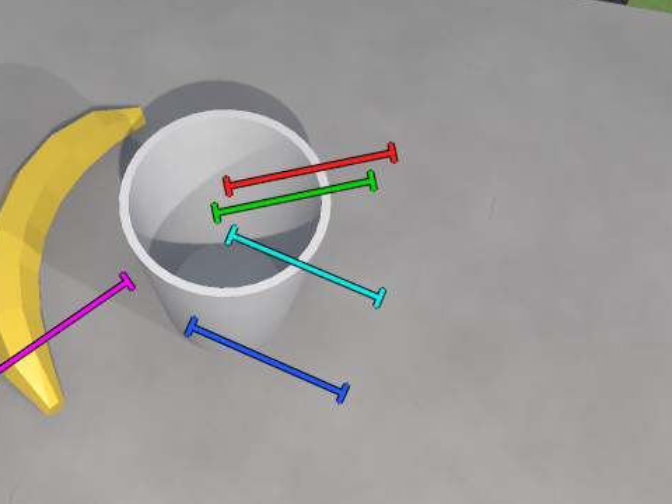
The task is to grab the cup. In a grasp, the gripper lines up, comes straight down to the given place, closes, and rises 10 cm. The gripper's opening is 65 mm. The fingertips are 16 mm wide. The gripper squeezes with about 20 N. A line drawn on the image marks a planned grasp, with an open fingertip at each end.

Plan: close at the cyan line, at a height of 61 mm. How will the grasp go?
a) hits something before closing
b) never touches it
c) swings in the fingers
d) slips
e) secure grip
e
